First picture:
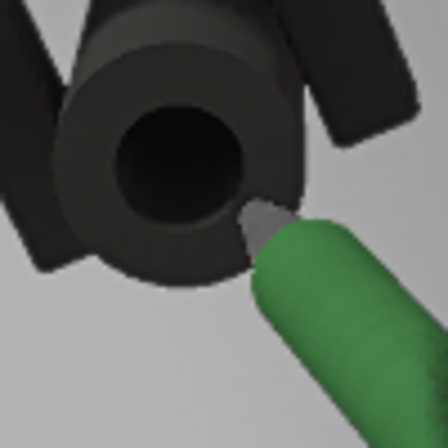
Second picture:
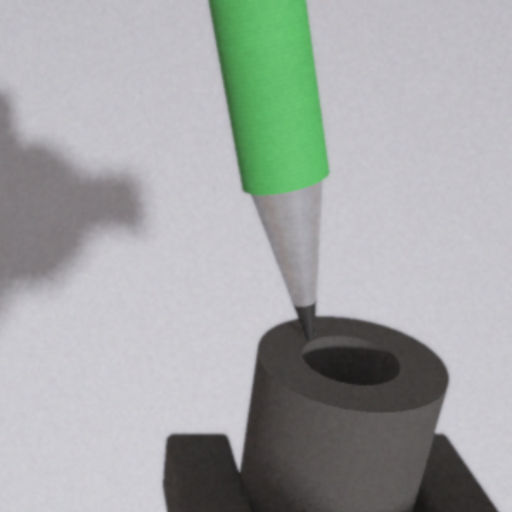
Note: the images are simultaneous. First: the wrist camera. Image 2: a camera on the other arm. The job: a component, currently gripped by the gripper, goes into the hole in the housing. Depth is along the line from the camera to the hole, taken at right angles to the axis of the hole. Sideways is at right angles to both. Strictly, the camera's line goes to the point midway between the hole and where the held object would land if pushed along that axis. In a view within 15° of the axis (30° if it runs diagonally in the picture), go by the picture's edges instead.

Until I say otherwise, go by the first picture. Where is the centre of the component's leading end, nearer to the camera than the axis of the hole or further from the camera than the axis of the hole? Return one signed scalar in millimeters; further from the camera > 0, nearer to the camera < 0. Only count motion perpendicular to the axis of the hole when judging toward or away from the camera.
+1.6
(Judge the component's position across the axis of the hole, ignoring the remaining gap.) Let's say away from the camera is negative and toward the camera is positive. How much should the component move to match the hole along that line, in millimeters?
+1.6 mm
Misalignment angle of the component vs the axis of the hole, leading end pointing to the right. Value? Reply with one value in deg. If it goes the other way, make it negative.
-17
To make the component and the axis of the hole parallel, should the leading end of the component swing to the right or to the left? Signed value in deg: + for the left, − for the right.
-17
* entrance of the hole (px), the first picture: (179, 168)
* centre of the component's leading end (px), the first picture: (239, 198)
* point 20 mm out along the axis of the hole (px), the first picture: (168, 276)
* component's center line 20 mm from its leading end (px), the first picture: (334, 304)
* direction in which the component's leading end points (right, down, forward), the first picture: [-0.30, -0.45, 0.84]
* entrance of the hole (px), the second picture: (350, 359)
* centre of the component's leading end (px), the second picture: (310, 338)
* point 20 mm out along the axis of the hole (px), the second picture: (397, 138)
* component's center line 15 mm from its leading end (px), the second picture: (285, 183)
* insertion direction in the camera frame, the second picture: [0.00, 0.86, 0.51]
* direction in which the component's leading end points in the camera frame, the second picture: [0.26, 0.89, 0.38]
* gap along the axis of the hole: 0.3 mm
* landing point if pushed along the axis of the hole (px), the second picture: (309, 341)
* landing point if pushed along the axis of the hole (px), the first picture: (239, 196)
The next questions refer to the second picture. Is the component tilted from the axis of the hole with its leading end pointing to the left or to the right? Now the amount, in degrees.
right, 17°
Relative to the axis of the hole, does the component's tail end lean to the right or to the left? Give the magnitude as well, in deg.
left, 17°
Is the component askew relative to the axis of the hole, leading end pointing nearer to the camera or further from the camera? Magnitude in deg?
nearer, 1°
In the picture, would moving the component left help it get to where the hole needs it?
No
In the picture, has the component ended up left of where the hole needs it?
Yes
